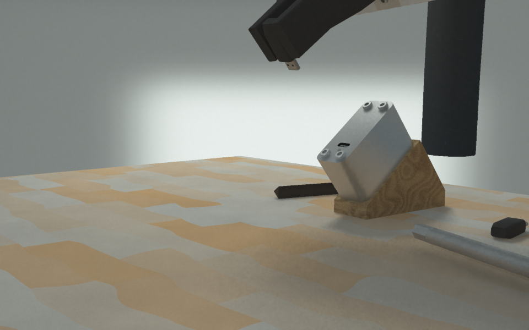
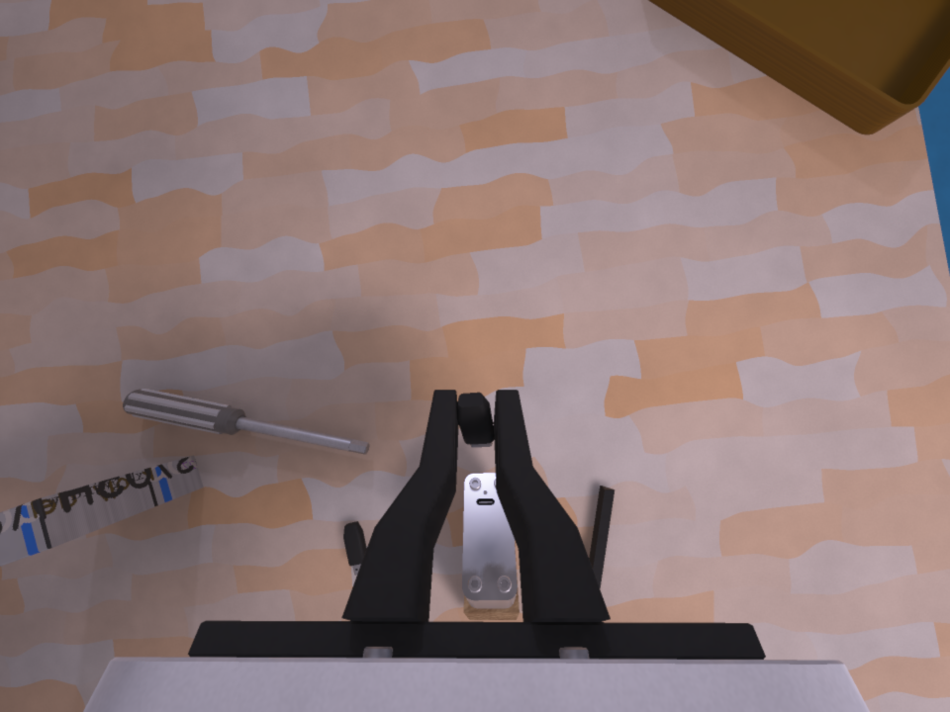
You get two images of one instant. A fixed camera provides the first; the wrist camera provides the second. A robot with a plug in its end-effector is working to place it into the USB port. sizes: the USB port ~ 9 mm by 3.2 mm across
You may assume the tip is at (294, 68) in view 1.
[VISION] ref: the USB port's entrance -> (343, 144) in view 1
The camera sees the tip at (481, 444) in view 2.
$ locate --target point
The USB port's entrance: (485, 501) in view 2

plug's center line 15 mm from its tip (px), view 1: (282, 45)
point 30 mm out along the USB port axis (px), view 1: (319, 103)
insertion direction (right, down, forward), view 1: [0.50, 0.73, 0.47]
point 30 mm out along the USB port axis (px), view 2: (483, 477)
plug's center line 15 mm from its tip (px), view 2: (476, 423)
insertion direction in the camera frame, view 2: [0.05, 0.66, 0.75]
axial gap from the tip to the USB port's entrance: 55 mm
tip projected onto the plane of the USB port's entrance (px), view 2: (486, 496)
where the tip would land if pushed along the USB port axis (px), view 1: (340, 147)
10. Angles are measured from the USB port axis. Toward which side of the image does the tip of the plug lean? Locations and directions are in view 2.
Right
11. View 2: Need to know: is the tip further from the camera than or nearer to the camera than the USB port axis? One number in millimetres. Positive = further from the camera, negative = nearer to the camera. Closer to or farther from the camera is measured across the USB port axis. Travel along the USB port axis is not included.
2
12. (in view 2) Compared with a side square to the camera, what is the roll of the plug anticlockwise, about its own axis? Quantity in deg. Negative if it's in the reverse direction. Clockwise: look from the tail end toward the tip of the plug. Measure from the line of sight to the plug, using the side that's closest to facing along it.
-12
